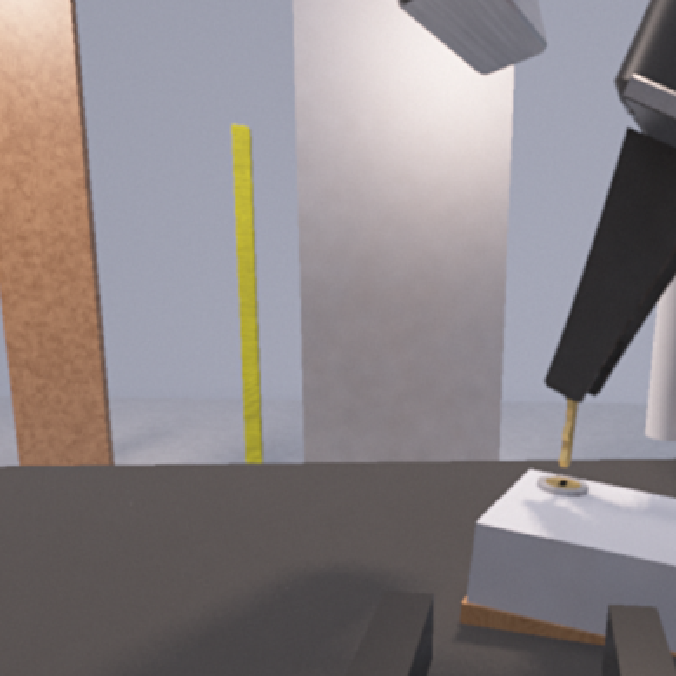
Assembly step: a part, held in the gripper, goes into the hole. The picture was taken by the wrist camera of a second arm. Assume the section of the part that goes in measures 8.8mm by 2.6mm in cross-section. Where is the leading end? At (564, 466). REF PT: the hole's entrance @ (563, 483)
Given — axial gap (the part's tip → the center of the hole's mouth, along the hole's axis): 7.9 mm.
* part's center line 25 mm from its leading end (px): (571, 403)
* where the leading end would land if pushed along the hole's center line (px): (561, 486)
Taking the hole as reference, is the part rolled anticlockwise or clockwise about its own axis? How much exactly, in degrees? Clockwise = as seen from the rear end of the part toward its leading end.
Unclear from this view: somewhere between 33° clockwise and 4° anticlockwise. I'd look again from closer, or from another side.
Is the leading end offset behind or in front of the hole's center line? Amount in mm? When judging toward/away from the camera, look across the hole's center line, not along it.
Unclear from this view: probably between 7.0 mm in front and 3.0 mm behind. A closer look or another angle would help.
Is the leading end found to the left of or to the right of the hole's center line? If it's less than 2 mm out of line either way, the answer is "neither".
neither
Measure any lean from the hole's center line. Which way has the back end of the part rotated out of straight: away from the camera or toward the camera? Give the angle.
Away from the camera, 8°
